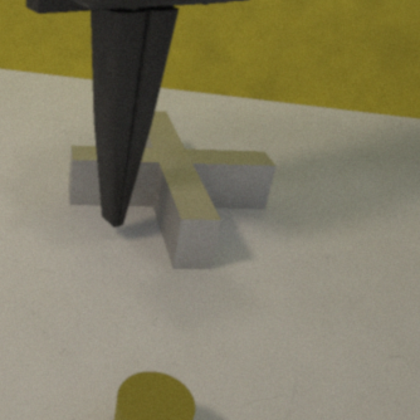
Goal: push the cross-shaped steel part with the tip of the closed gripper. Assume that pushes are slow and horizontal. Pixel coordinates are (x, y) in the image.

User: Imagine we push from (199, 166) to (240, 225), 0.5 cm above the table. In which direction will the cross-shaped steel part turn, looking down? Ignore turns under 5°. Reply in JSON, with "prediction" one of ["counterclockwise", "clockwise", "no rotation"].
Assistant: {"prediction": "clockwise"}
